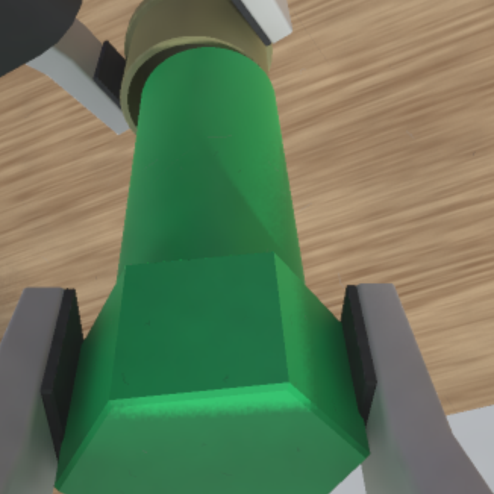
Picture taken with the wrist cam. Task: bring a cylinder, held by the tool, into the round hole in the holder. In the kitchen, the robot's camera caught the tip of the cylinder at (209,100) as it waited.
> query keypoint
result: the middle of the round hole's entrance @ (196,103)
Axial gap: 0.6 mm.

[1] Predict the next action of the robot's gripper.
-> Move the cylinder 0.25 cm left and 0.13 cm away from the camera. Then push it straight in.
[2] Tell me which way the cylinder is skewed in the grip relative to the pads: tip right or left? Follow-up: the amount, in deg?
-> 1 degree left
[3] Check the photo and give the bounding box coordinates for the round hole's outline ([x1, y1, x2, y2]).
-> [127, 43, 264, 157]
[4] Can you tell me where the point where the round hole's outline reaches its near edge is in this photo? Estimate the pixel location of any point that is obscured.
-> (198,43)
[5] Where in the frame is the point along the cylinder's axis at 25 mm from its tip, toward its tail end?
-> (210,181)
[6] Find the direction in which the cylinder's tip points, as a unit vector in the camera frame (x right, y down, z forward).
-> [-0.08, -0.58, 0.81]
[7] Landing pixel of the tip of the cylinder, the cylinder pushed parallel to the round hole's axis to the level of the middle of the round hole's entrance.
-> (209,98)
